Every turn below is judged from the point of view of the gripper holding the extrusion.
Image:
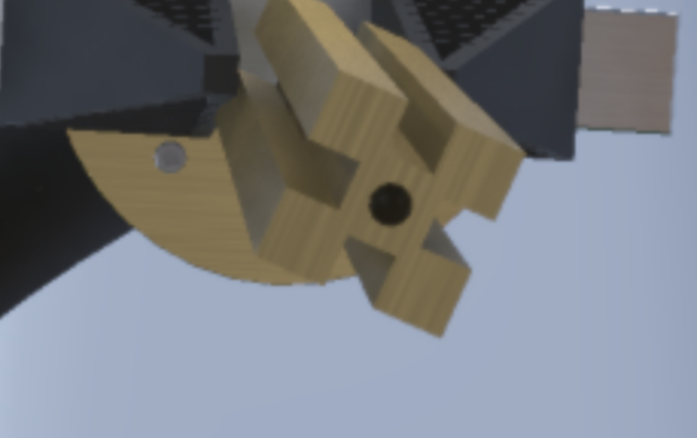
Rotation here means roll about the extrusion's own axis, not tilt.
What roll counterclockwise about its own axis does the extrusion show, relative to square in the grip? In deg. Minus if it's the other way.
21
